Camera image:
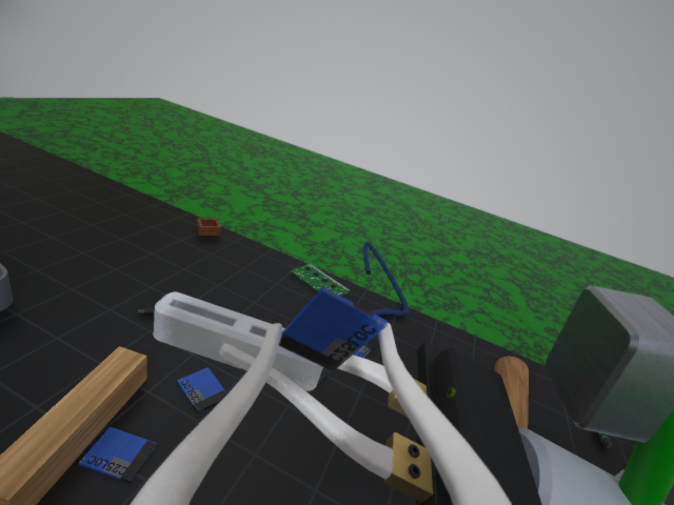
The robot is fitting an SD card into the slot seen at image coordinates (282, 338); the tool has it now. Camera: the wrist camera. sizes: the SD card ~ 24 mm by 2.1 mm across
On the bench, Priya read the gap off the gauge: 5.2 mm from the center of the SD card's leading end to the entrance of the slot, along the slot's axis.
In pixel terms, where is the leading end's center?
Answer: [304, 355]
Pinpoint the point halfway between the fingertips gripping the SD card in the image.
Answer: [329, 327]
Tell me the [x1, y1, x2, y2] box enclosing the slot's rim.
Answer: [249, 324, 315, 352]
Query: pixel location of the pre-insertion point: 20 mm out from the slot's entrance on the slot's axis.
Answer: [293, 297]
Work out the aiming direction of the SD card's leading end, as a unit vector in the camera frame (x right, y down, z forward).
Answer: [-0.54, 0.63, 0.55]
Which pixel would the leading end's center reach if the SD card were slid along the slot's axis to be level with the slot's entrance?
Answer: [301, 366]
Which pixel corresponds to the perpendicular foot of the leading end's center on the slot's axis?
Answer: [285, 328]
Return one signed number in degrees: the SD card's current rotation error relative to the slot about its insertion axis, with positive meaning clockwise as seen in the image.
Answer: -8.0
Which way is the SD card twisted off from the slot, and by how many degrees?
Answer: Counterclockwise, 8.0°
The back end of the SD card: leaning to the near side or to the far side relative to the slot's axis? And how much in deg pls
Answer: Near side, 9.2°
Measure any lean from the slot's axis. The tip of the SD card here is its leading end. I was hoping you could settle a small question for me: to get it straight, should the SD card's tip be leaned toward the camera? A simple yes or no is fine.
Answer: Yes
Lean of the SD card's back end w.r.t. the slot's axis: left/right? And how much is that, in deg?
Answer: Right, 18.6°
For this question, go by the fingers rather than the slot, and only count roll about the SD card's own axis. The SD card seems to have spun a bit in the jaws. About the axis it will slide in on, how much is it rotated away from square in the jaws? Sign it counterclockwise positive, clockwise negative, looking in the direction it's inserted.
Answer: -7.0°
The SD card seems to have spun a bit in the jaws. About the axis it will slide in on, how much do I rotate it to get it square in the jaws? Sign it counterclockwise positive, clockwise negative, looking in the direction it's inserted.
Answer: 7.0°
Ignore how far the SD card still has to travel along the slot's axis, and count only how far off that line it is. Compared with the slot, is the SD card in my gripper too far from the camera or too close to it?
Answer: It's too close to the camera.
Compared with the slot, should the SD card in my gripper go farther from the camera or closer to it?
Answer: It should go farther from the camera.
